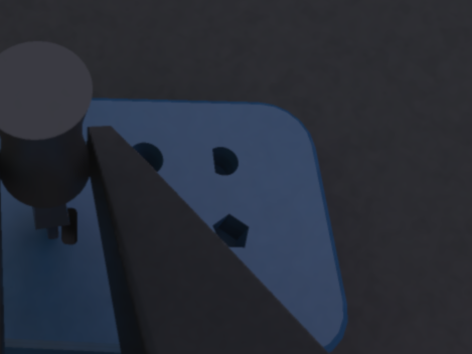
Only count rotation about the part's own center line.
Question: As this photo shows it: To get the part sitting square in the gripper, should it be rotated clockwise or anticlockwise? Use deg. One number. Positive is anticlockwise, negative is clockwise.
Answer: -5
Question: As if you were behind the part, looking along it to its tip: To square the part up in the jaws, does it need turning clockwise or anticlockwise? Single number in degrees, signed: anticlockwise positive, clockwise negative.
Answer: -5
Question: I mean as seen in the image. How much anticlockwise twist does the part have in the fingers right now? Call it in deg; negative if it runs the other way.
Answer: 5
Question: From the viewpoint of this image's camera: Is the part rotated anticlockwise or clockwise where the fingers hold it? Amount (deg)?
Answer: 5° anticlockwise
